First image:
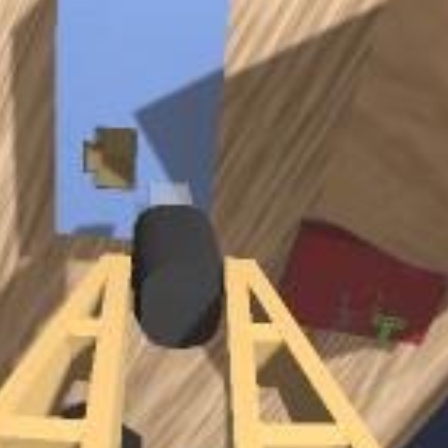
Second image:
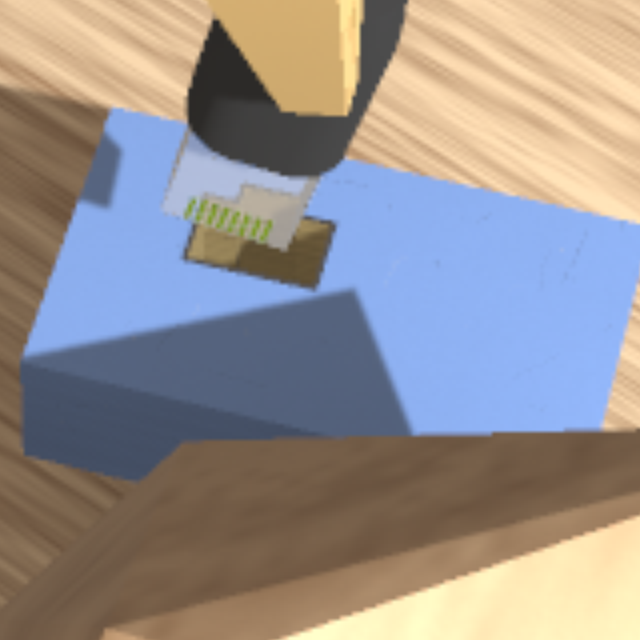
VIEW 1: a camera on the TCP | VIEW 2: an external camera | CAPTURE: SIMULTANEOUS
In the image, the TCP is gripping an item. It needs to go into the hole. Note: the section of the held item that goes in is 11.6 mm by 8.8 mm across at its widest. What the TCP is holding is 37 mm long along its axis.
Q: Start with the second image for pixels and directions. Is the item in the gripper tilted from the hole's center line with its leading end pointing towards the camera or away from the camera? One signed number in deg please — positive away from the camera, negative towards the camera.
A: 5
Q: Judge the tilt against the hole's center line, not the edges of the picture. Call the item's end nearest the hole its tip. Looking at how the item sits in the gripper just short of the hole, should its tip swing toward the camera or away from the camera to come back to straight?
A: Its tip should swing 5° toward the camera.
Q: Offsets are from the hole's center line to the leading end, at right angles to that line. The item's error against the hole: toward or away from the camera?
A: Toward
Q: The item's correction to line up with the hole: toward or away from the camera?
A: Away
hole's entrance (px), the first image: (115, 159)
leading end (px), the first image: (168, 216)
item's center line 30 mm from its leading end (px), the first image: (177, 286)
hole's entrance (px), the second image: (259, 241)
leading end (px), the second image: (231, 201)
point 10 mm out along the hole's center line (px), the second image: (265, 177)
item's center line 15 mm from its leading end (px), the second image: (270, 110)
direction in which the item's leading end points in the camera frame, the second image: [-0.14, 0.37, 0.92]
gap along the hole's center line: 19.9 mm
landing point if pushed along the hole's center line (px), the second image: (221, 331)
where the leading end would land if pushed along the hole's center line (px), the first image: (171, 166)
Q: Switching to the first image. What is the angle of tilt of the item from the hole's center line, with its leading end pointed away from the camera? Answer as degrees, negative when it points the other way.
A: 12
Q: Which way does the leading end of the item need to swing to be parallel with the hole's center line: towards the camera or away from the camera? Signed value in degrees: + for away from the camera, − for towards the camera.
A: -12
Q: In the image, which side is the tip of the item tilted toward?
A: Left
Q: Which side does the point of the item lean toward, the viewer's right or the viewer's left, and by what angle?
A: The viewer's left, 2°
